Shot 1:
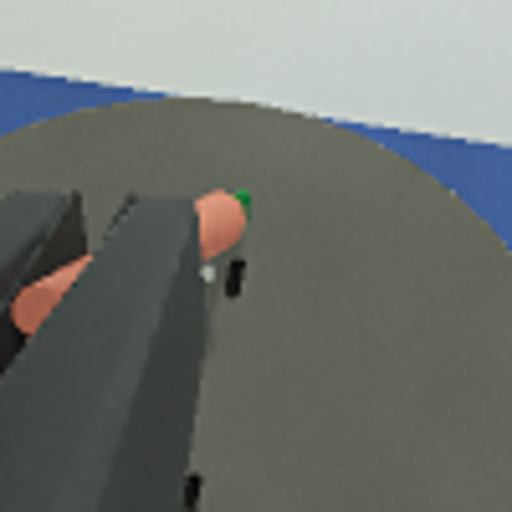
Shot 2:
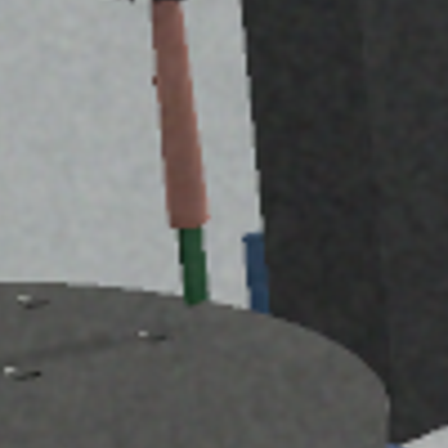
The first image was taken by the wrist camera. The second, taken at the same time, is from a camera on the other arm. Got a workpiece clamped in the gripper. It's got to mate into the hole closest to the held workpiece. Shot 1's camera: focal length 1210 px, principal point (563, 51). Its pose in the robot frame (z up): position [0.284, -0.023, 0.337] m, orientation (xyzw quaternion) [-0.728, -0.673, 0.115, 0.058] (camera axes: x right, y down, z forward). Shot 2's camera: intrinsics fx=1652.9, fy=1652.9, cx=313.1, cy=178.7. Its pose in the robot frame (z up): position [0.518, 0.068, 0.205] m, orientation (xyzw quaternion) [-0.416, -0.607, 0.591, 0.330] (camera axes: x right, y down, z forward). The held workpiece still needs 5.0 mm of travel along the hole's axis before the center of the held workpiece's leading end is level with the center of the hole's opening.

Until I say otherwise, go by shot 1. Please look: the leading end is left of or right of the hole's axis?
right
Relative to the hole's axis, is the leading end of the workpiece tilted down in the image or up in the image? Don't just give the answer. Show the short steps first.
Leading end at (242, 209)
50 mm back along its center line: (145, 256)
If it were straight, that would be at (160, 169)
The difference has a component of 86.6 px down in the image
At about 9.13 px/mm, that's 86.6 / 9.13 = 9.5 mm
Its tail end leans asin(9.5 / 50) = 11° that way, so its leading end points up in the image
Answer: up
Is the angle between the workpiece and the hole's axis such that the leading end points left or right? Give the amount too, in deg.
1° right
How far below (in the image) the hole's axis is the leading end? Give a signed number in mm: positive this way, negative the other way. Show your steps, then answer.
Leading end at (242, 209), hole at (234, 278)
Gap along the axis ≈ 5.0 mm
Pushed straight in, it lands at (248, 212)
Its miss has a component of 65.5 px up in the image
Scale that way ≈ 6.56 px/mm
Offset = 65.5 / 6.56 = 10.0 mm
Answer: -10.0
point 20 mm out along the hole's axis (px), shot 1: (207, 273)
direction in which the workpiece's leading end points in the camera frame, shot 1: [-0.05, 0.03, 1.00]
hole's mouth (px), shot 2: (159, 338)
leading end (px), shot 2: (197, 301)
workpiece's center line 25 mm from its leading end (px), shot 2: (183, 173)
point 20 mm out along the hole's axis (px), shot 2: (161, 230)
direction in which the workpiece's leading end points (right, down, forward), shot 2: [0.07, 0.94, 0.33]
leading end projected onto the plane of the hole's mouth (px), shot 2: (196, 327)
